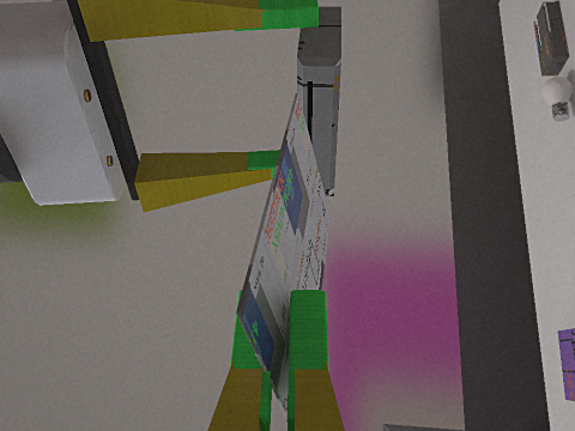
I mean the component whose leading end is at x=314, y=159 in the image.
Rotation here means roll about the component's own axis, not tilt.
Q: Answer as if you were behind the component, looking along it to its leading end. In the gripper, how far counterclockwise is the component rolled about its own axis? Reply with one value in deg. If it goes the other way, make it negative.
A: +13
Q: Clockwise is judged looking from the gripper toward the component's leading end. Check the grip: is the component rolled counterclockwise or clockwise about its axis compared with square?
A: Counterclockwise
